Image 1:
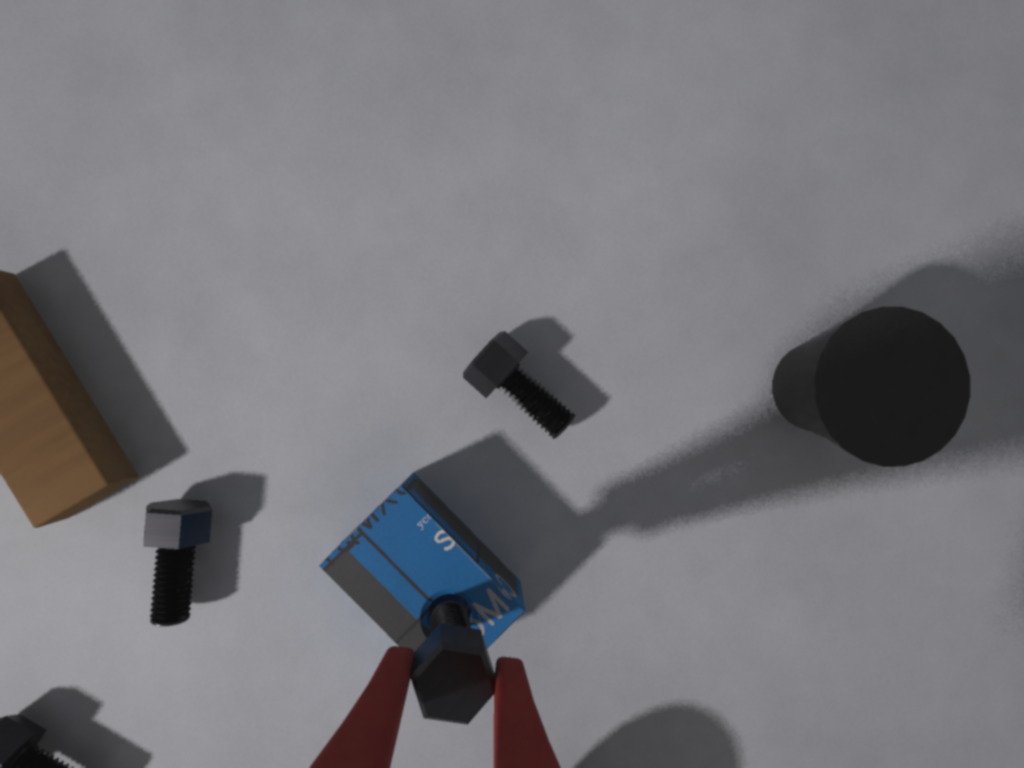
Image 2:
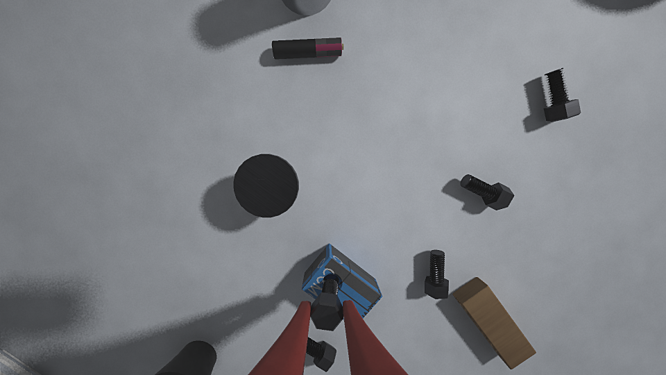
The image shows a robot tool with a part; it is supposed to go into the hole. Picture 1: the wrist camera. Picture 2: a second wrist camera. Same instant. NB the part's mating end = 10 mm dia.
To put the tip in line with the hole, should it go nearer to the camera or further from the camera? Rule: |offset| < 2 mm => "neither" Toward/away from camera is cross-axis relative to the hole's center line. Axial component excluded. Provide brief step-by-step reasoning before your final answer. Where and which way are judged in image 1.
Image 1: tip at (449, 619), hole at (449, 618)
Image 2: tip at (330, 285), hole at (331, 283)
Let g be the gap along the axis, d the offset away from image 1's camera, and s the offset to the right in image 1
s ≈ 0.2 mm
In image 1 it looks 0.1 mm out along the axis: 0.37 g + 0.93 d = 0.1
In image 2 it looks 1.2 mm out along the axis: 0.49 g - 0.87 d - 0.07 s = 1.2
Solving: g = 1.6 mm, d = -0.5 mm
So: neither
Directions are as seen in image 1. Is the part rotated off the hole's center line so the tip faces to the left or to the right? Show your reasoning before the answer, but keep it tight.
Tip at (449, 619)
30 mm back along its center line: (454, 680)
If it were straight, that would be at (440, 678)
The difference has a component of 14.1 px to the right
At about 4.95 px/mm, that's 14.1 / 4.95 = 2.8 mm
Its rear end leans asin(2.8 / 30) = 5° that way, so its tip points to the left
So: Left
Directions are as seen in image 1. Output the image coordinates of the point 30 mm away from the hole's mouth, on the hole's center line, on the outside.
(439, 676)
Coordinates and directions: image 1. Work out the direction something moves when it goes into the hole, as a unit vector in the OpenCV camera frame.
[-0.04, 0.01, 1.00]
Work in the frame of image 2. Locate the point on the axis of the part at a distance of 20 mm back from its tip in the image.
(328, 304)
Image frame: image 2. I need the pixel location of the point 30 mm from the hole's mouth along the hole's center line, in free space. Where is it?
(332, 312)
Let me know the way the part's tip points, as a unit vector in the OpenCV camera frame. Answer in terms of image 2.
[0.07, -0.12, 0.99]
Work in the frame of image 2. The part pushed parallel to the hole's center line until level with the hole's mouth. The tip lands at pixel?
(330, 284)
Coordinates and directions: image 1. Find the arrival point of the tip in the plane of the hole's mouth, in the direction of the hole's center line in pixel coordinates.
(450, 616)
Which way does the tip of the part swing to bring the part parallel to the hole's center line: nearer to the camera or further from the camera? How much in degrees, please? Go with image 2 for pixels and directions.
1° nearer
